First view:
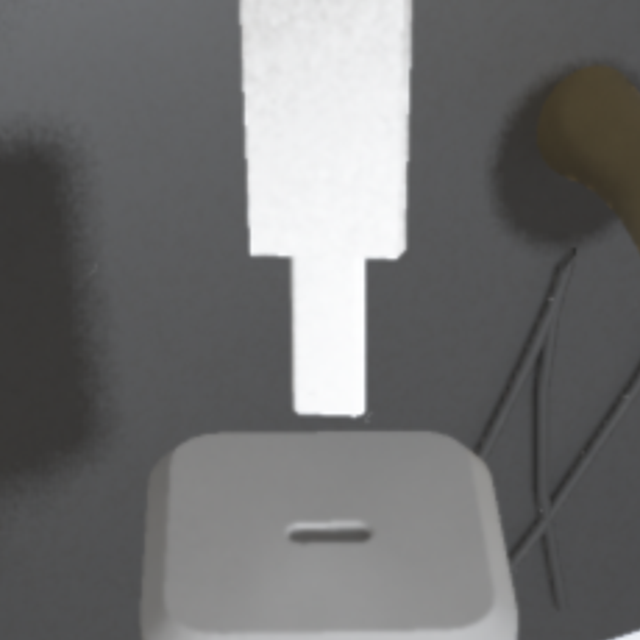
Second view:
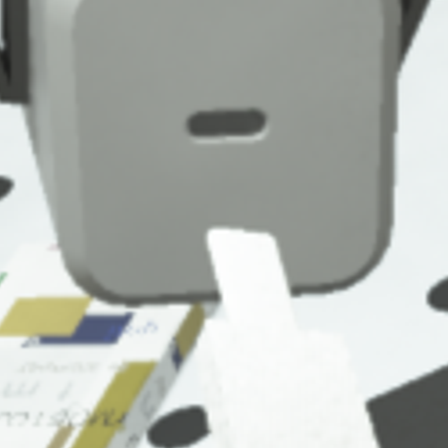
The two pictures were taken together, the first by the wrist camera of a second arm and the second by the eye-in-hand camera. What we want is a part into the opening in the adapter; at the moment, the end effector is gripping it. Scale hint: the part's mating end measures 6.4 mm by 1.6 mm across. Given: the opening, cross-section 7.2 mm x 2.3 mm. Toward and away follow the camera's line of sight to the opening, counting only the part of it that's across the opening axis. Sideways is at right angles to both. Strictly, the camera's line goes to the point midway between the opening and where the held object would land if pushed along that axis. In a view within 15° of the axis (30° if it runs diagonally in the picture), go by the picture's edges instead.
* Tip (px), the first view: (328, 412)
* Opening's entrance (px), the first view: (329, 532)
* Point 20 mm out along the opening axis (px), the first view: (333, 330)
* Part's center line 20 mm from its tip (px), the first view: (327, 175)
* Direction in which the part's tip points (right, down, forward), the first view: [0.01, 0.90, 0.44]
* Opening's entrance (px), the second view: (227, 125)
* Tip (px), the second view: (241, 238)
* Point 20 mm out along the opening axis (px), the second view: (267, 210)
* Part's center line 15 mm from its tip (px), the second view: (271, 353)
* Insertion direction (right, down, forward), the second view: [-0.23, -0.59, 0.78]
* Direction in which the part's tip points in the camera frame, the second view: [-0.22, -0.80, 0.56]
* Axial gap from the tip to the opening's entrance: 7.5 mm
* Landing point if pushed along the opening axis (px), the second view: (227, 206)
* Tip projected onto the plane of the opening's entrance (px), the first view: (327, 482)
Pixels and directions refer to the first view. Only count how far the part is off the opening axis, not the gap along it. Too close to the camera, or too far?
Too far.
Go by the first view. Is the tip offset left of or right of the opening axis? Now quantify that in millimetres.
Left, 0.3 mm
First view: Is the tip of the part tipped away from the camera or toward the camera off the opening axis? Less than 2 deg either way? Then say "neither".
Toward
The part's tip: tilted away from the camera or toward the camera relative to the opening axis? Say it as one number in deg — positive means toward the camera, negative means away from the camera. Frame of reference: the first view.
18
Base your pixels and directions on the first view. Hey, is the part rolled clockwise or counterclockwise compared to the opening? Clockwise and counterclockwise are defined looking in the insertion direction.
Clockwise
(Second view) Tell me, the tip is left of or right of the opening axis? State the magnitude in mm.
Left, 3.1 mm
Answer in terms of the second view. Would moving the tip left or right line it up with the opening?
Right
